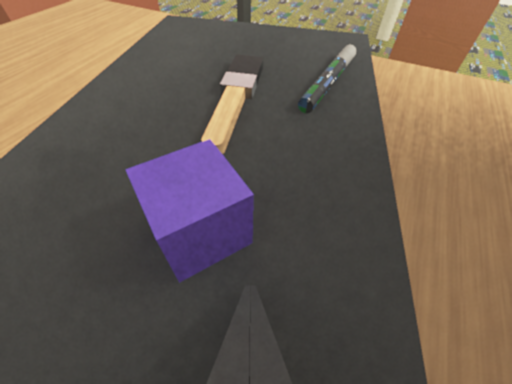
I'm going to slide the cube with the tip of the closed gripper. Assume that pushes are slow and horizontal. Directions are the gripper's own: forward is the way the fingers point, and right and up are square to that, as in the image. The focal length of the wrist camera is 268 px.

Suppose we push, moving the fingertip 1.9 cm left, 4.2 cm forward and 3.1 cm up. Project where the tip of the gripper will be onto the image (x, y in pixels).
(222, 216)

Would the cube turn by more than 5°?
Yes

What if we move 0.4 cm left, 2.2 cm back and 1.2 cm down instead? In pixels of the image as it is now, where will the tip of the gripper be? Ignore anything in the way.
(240, 346)

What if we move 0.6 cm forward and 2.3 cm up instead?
(250, 252)

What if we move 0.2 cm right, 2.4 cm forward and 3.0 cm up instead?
(253, 228)
